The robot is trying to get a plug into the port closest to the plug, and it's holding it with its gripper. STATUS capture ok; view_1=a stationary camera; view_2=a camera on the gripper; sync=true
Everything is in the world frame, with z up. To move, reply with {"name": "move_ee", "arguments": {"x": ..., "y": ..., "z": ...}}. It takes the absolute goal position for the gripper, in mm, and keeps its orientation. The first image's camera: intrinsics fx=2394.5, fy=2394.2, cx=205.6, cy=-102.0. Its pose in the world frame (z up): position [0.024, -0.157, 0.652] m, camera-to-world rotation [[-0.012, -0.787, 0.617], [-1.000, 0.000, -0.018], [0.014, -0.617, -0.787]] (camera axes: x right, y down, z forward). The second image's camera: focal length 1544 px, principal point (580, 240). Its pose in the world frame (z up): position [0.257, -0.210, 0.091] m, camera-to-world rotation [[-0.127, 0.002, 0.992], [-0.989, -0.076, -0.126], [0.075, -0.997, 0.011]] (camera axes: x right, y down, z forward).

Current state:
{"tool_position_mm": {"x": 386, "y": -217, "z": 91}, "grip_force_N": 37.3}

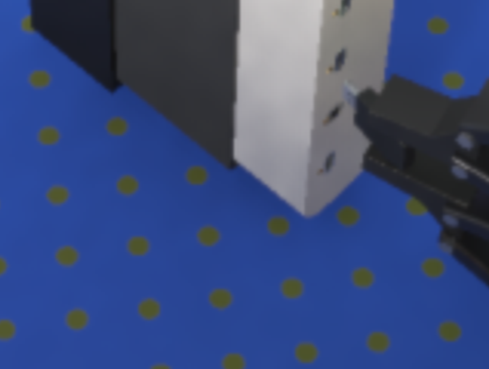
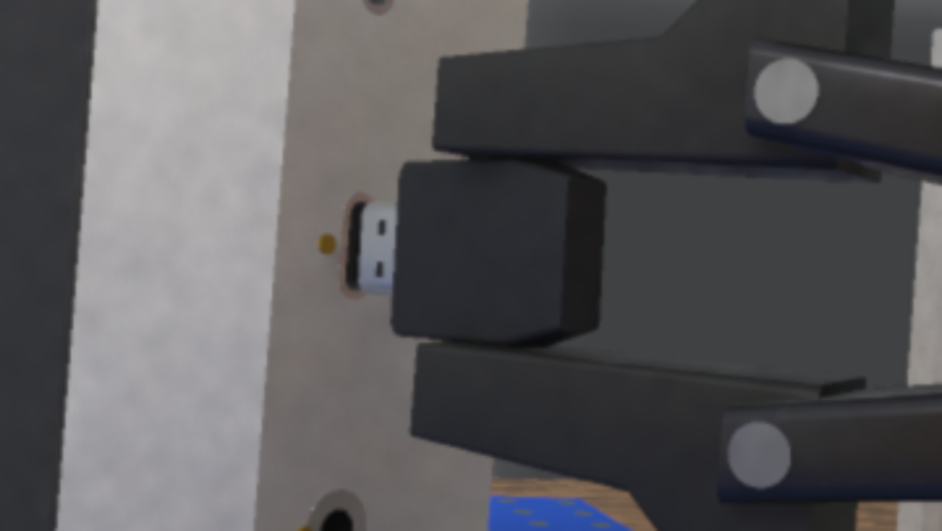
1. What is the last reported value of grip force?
37.3 N
